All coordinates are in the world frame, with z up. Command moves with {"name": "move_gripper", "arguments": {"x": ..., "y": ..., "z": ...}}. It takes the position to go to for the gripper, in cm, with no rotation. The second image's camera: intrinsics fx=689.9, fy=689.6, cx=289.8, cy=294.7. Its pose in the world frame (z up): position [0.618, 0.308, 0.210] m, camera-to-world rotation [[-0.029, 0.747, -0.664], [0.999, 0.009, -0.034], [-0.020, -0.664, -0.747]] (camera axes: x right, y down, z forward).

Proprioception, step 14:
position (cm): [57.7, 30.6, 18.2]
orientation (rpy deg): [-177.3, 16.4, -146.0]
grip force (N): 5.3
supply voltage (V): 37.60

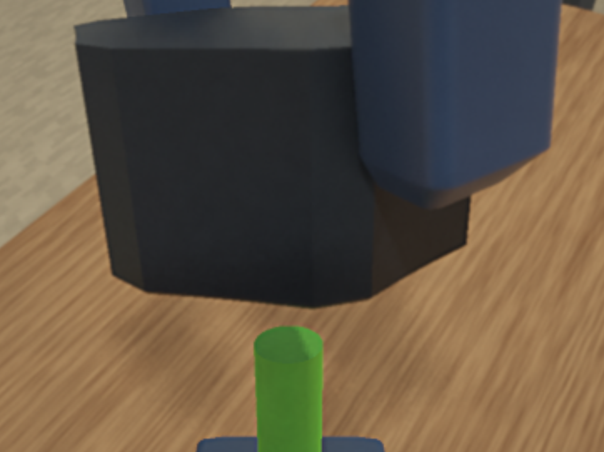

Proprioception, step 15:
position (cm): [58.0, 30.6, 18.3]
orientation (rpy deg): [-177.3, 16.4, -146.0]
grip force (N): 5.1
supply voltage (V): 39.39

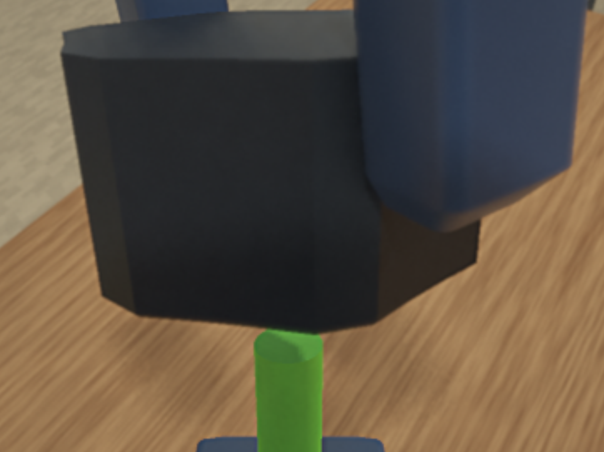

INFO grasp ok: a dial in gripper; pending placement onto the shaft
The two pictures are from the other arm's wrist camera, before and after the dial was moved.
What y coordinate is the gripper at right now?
30.6
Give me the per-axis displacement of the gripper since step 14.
[0.3, 0.0, 0.1]
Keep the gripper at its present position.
{"name": "move_gripper", "arguments": {"x": 58.0, "y": 30.6, "z": 18.3}}
